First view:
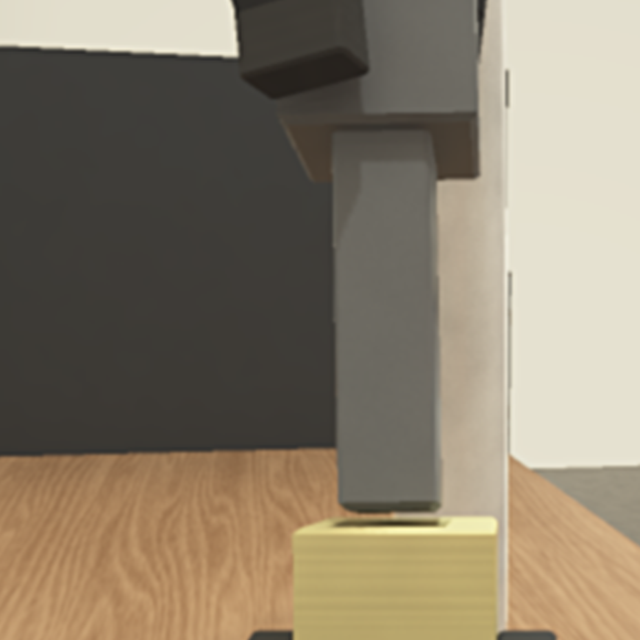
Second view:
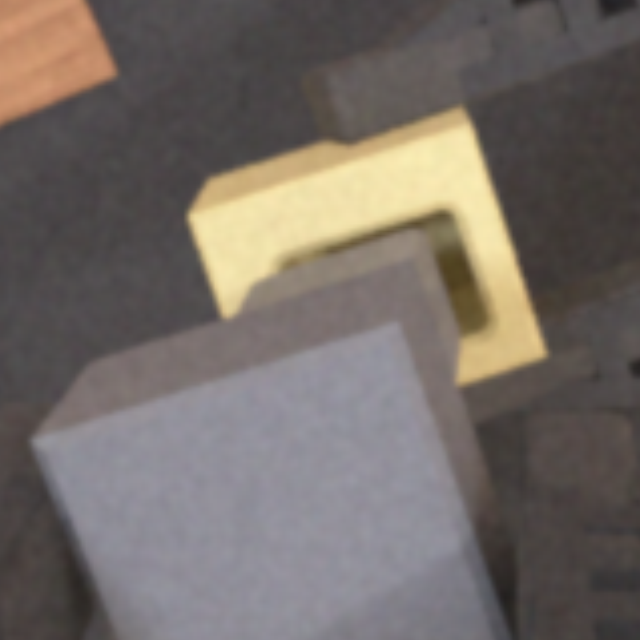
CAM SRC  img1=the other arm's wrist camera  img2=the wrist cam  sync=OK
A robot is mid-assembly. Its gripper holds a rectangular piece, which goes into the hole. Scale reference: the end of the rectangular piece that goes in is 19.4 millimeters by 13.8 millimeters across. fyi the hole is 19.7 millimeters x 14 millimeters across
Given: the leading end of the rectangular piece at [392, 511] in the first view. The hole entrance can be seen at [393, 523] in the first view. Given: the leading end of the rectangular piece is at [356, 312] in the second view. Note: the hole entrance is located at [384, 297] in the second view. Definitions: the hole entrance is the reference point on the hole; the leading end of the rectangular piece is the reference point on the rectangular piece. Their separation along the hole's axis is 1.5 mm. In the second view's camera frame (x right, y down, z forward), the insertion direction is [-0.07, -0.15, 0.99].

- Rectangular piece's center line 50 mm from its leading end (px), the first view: [387, 172]
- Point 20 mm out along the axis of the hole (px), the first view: [392, 382]
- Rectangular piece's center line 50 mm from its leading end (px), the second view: [312, 452]
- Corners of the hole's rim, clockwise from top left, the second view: [274, 265], [452, 206], [493, 330], [317, 388]
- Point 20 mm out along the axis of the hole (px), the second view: [385, 335]
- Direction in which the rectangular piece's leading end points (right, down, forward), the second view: [0.00, -0.19, 0.98]
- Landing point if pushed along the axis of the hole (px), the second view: [356, 310]
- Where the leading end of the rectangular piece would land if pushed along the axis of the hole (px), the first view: [392, 522]
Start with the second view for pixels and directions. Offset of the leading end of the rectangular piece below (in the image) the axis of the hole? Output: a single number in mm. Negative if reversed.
1.3
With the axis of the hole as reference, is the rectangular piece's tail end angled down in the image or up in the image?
Down
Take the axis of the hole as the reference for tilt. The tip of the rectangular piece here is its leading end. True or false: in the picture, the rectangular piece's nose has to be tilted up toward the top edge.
False
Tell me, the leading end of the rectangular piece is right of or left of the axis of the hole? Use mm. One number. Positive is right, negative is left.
-2.9
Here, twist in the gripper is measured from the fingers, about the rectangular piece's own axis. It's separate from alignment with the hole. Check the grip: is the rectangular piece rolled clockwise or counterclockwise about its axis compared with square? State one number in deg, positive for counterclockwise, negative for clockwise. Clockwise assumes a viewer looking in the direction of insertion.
20
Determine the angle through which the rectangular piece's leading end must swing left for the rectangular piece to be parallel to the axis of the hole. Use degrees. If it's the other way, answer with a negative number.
4
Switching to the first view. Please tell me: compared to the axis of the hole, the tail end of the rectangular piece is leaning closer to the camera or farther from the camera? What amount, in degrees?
Farther, 5 degrees
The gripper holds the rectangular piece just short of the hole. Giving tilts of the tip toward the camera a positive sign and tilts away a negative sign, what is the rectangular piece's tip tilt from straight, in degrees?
+5°
